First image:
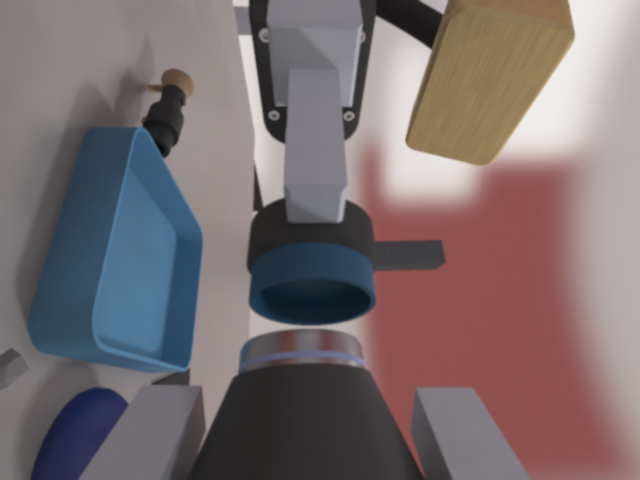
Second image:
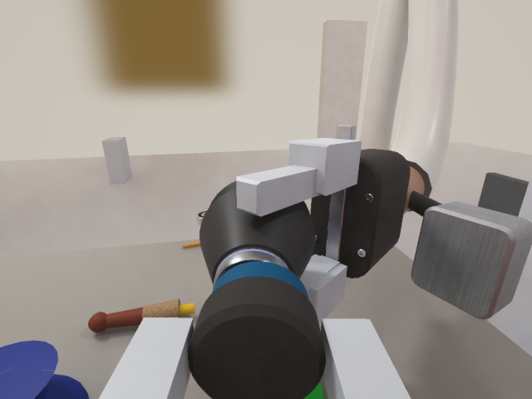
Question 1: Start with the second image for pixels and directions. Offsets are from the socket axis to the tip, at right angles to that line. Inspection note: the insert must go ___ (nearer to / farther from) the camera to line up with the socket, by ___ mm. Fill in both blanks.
Nearer to, 2.9 mm

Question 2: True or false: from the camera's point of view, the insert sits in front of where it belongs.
False

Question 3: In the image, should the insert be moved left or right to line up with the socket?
Right

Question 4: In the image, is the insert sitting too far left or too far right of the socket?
Left

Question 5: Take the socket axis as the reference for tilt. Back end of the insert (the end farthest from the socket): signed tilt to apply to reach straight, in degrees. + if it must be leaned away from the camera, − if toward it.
2°
